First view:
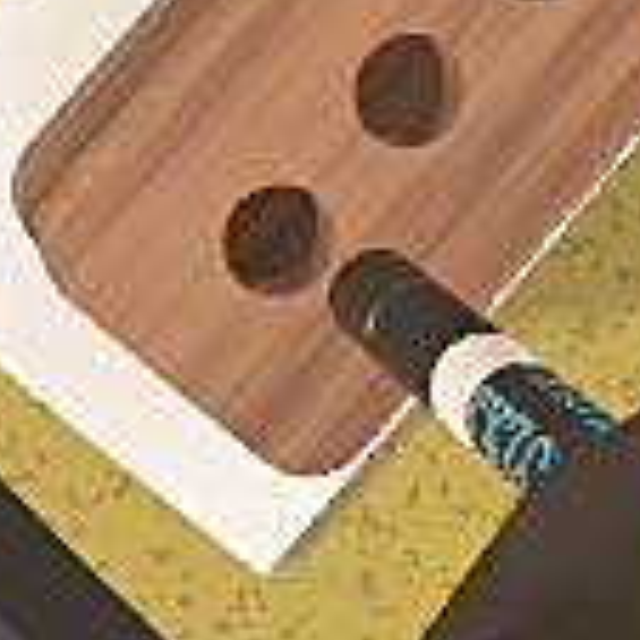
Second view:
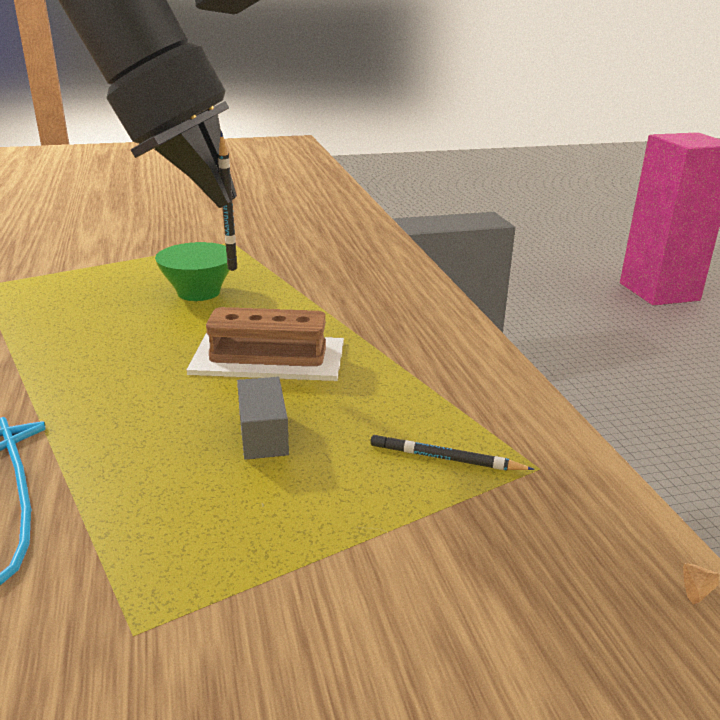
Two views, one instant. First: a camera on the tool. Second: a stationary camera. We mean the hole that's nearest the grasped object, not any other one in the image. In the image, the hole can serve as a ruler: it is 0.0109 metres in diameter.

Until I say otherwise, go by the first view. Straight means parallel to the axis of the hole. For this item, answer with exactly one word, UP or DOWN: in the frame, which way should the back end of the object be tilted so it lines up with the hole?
UP
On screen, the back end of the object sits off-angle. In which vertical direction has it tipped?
Down
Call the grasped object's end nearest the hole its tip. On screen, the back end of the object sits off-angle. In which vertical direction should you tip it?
Up
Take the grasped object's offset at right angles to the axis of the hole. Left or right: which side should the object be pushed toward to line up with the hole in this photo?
right
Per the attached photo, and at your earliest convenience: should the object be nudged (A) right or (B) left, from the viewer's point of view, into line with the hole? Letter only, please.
A
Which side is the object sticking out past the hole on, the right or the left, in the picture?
left
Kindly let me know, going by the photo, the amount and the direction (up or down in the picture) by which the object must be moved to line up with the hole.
Down, 4 mm
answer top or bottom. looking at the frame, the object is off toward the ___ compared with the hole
top
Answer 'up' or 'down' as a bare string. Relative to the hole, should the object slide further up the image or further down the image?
down
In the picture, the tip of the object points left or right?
left
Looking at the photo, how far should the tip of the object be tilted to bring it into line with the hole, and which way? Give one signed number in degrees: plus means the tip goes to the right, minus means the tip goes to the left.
5°
